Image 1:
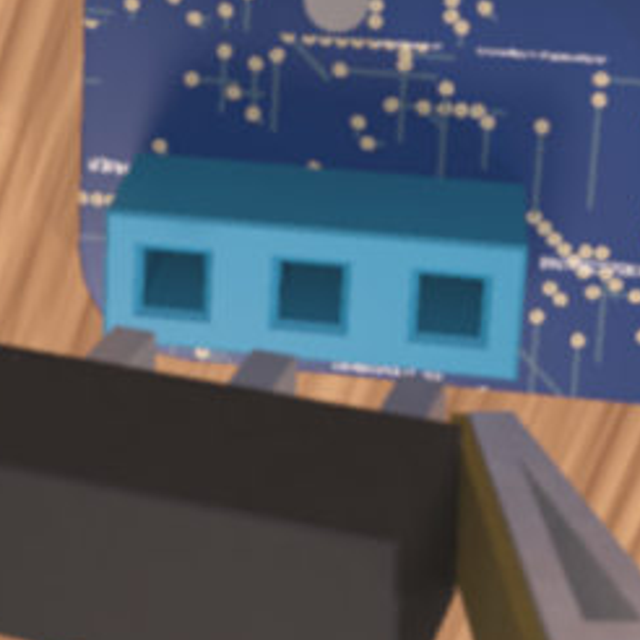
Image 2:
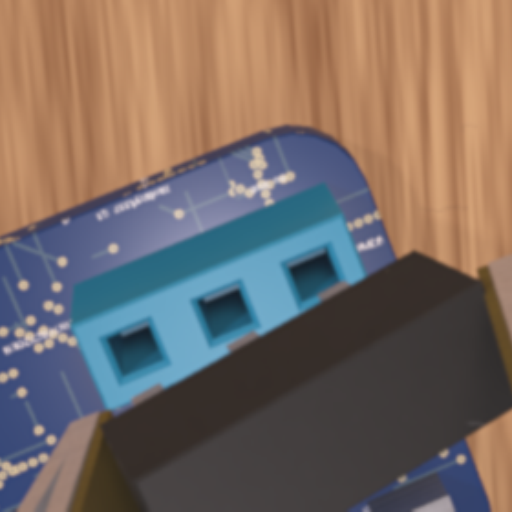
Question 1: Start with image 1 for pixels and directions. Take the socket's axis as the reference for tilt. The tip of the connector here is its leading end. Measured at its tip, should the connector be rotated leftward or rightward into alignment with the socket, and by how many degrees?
Leftward, 12.2°
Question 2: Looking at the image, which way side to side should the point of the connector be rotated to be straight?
Left
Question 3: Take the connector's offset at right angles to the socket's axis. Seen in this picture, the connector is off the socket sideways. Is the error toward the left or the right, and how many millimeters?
Toward the left, 1.3 mm
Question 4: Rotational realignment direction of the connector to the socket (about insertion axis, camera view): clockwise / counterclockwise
clockwise
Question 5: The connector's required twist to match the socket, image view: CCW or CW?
CW
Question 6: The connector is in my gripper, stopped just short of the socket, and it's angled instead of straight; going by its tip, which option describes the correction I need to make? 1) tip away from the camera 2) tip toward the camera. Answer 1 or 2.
1
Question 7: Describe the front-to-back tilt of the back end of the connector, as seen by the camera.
Leaning away from the camera
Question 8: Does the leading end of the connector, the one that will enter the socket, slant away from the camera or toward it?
toward
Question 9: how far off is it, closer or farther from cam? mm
farther, 0.6 mm
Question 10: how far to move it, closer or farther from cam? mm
closer, 0.6 mm
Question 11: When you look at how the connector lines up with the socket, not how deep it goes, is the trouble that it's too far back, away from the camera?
Yes
